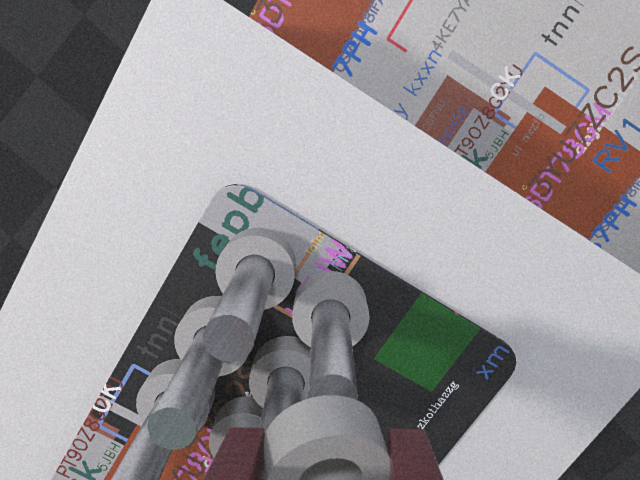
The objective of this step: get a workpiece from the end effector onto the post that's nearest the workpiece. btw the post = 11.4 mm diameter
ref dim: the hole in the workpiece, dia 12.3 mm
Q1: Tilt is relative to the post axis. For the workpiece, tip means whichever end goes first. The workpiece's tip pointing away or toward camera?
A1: toward
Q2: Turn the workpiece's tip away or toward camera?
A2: away
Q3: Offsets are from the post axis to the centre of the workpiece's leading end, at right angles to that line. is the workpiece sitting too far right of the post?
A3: no
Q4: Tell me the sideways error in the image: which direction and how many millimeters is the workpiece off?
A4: Left, 2.5 mm
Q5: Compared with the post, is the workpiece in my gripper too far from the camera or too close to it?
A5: It's too far from the camera.
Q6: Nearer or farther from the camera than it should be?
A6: farther
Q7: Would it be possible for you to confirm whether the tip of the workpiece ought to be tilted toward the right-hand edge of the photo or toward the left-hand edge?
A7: It ought to be tilted toward the right-hand edge.
